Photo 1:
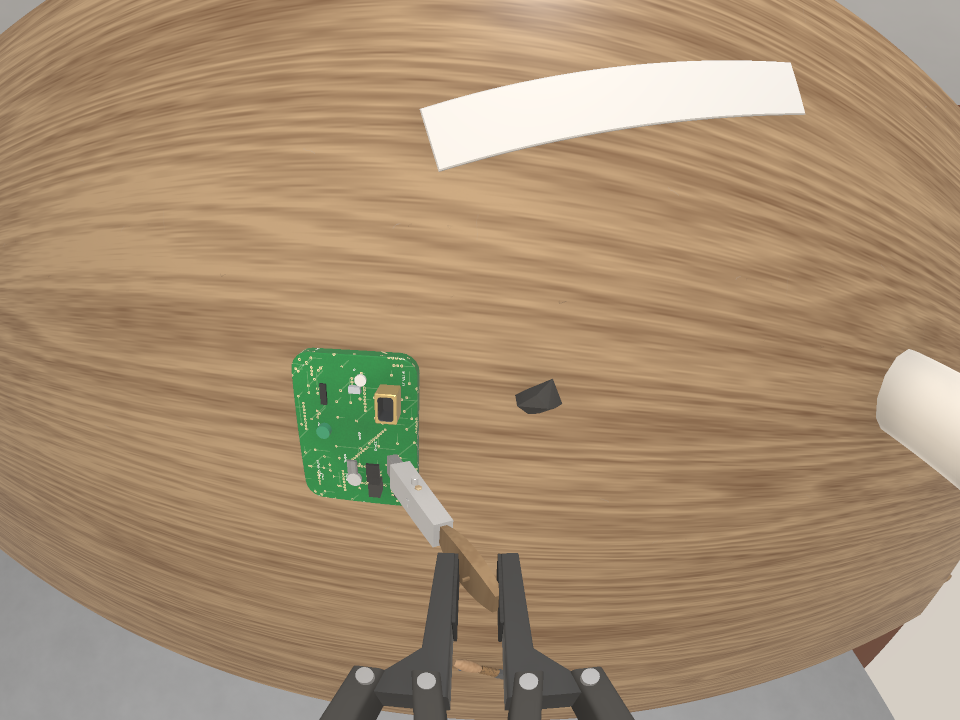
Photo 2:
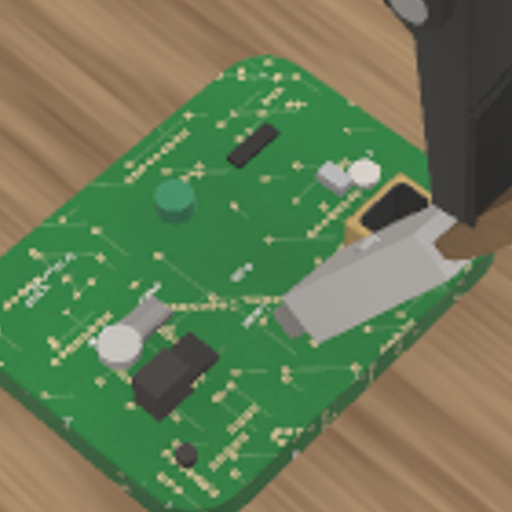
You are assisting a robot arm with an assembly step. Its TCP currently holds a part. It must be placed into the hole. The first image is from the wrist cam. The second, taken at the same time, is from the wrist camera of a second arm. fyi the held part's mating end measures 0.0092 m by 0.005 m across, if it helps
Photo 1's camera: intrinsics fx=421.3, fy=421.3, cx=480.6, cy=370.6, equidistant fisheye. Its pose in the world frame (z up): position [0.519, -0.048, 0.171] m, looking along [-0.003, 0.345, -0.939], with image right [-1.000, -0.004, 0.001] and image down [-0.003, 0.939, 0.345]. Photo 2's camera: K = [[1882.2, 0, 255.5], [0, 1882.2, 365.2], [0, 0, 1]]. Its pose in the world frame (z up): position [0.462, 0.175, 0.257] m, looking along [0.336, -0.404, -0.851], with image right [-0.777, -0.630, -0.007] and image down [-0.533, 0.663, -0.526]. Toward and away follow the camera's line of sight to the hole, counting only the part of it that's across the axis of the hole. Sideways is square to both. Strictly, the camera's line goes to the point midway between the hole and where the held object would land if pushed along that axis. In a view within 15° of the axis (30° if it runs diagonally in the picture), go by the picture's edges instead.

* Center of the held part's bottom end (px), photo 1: [392, 463]
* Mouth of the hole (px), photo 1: [385, 409]
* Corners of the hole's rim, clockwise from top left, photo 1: [377, 397], [392, 398], [393, 421], [378, 420]
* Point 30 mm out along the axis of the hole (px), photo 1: [368, 446]
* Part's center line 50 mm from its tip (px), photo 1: [443, 534]
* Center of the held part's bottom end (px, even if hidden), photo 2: [301, 309]
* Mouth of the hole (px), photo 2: [394, 211]
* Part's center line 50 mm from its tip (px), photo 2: [459, 233]
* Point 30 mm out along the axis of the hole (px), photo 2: [406, 87]
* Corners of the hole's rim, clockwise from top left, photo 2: [357, 220], [401, 180], [431, 202], [387, 242]
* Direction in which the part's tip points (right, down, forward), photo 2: [-0.38, 0.17, 0.91]
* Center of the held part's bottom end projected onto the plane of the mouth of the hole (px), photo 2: [301, 317]
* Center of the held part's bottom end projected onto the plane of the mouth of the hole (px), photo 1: [392, 461]

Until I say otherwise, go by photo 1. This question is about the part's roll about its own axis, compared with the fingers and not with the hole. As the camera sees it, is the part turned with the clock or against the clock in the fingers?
with

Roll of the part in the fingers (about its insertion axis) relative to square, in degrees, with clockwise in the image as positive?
6°

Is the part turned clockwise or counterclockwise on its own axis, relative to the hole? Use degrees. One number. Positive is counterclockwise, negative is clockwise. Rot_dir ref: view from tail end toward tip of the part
-2

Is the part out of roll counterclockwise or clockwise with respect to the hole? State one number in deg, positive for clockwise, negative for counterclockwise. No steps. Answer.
+2

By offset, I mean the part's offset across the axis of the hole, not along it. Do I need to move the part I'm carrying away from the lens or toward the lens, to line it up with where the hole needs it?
I need to move it toward the lens.

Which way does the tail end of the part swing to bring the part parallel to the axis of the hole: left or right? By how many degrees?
Left, 28°

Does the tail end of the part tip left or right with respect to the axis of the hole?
Right

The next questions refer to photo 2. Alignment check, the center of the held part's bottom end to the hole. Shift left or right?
Right

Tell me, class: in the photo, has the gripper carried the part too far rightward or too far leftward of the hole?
It has carried it too far leftward.
